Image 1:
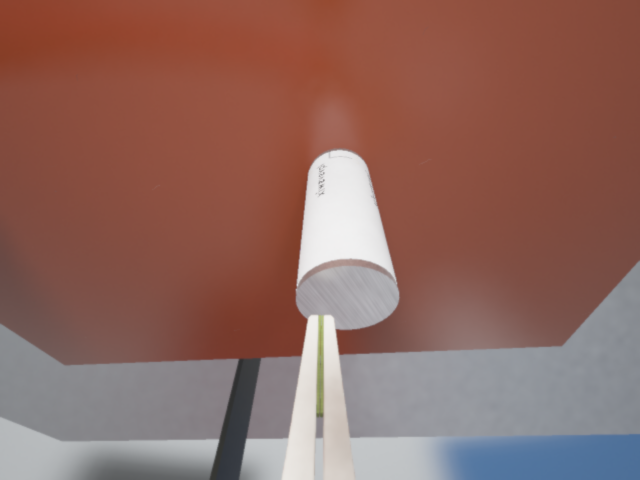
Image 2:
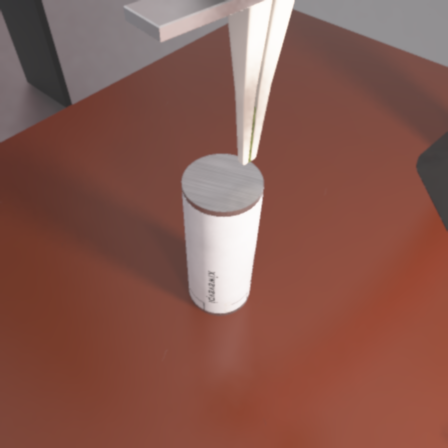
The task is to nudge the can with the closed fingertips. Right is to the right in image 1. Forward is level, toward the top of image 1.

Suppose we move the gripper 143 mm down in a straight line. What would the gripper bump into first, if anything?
The can
